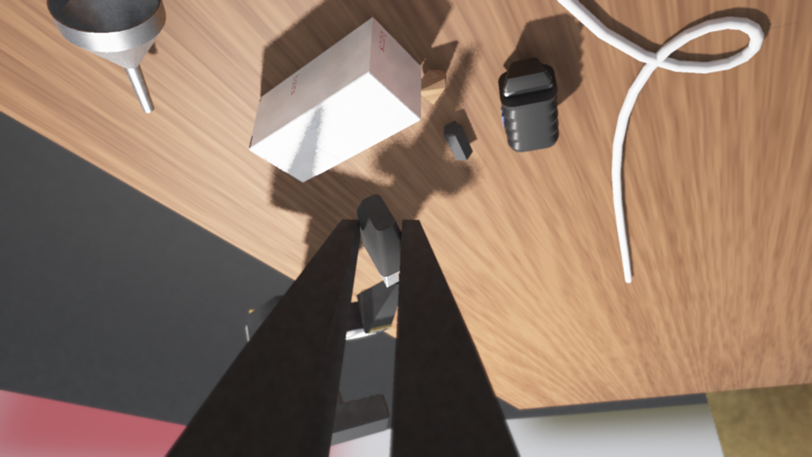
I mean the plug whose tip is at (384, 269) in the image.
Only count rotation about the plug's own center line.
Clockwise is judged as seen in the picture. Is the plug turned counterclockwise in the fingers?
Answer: Yes
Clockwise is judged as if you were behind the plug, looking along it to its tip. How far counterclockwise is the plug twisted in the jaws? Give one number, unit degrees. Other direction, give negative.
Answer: 29
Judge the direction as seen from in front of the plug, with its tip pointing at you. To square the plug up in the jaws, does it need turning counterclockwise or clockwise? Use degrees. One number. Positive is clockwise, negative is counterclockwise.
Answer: -29
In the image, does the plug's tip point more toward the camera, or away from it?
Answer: Away
